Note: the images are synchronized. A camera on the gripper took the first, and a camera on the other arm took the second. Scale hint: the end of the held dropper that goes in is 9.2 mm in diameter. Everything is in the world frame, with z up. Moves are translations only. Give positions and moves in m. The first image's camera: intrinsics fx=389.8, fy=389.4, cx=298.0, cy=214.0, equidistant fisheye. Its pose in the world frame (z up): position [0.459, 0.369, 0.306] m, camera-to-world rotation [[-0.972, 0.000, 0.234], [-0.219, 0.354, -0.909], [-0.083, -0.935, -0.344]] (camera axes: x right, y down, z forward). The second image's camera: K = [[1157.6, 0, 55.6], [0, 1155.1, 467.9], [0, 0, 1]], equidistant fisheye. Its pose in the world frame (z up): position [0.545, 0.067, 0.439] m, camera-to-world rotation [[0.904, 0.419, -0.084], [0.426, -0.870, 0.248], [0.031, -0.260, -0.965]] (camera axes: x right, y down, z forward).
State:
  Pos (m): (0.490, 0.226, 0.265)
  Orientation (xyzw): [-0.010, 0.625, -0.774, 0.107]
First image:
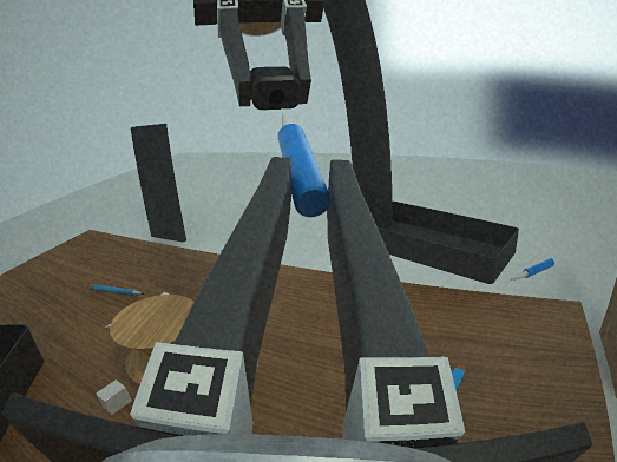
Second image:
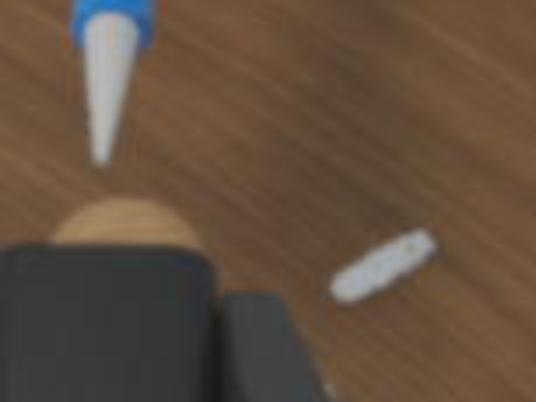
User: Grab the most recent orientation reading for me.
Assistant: [-0.010, 0.625, -0.774, 0.107]
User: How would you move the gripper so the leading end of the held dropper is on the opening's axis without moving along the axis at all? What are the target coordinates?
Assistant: (0.490, 0.226, 0.267)
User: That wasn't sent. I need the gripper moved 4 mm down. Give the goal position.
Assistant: (0.490, 0.226, 0.261)
